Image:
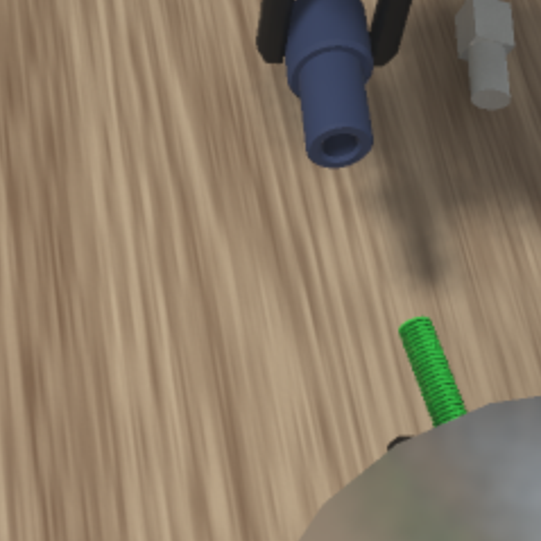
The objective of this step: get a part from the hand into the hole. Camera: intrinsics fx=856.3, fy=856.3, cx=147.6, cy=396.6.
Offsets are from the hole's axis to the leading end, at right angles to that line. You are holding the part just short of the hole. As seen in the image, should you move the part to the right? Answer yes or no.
No
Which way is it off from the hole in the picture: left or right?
Right
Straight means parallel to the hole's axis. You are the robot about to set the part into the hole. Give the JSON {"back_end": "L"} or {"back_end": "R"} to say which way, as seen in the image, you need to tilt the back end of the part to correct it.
{"back_end": "L"}
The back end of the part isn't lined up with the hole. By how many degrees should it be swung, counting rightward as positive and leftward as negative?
-10°
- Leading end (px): (414, 325)
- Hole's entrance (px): (339, 148)
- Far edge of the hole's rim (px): (341, 159)
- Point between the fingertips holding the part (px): (460, 447)
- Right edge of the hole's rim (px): (357, 144)
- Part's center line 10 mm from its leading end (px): (443, 400)
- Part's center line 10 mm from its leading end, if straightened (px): (426, 403)
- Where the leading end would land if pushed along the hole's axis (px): (383, 134)
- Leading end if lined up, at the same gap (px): (364, 336)
